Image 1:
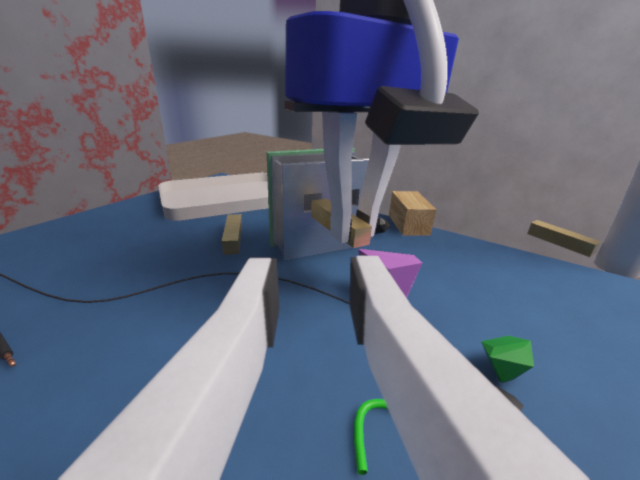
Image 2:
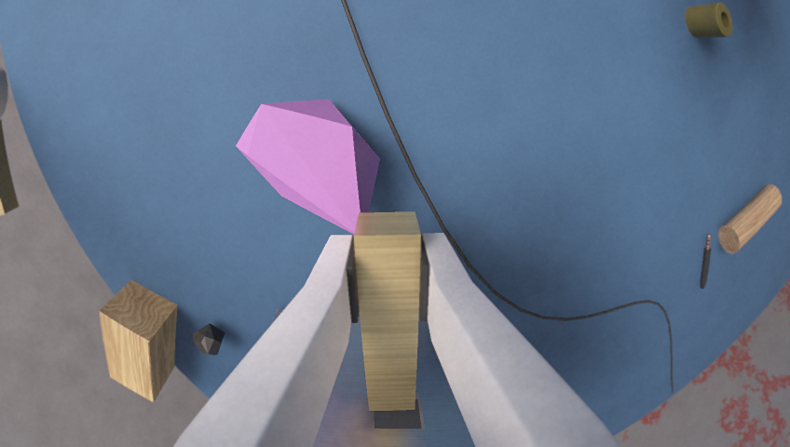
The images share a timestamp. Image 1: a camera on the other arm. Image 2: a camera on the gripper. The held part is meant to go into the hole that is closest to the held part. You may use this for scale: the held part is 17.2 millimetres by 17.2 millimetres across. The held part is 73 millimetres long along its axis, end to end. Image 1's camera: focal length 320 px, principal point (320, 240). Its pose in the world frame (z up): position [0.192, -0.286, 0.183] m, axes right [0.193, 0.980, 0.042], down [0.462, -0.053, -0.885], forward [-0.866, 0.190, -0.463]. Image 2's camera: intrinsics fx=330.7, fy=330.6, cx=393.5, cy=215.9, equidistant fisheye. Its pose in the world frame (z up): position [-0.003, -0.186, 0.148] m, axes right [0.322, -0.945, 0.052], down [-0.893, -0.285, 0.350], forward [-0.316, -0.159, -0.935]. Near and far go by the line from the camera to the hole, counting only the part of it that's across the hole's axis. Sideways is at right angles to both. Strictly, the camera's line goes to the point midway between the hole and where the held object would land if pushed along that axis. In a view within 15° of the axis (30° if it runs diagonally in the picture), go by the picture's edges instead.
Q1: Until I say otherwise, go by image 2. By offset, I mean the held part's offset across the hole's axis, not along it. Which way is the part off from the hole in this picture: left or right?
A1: left
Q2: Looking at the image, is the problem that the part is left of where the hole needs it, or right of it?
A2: It's left of it.
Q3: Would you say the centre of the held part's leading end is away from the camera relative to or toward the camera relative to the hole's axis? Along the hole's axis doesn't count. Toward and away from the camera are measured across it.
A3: Away
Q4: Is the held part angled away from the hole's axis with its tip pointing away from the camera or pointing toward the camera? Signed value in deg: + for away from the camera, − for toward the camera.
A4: 1
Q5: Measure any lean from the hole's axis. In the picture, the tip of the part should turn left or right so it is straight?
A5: left
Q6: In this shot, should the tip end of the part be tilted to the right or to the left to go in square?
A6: It should be tilted to the left.
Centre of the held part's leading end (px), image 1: (318, 207)
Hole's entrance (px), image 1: (312, 202)
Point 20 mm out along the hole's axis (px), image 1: (320, 209)
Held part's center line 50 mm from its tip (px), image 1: (347, 226)
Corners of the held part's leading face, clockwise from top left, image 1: (311, 200), (326, 198), (325, 214), (310, 216)
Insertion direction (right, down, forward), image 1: [-0.40, -0.44, 0.80]
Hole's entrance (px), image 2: (398, 409)
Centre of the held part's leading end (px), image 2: (391, 393)
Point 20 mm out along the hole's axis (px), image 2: (404, 378)
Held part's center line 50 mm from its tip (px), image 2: (388, 291)
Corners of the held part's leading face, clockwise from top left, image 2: (370, 378), (411, 377), (414, 409), (369, 410)
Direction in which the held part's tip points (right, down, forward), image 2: [0.01, 0.94, 0.35]
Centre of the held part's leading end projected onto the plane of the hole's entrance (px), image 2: (389, 404)
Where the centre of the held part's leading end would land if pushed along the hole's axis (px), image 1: (315, 205)
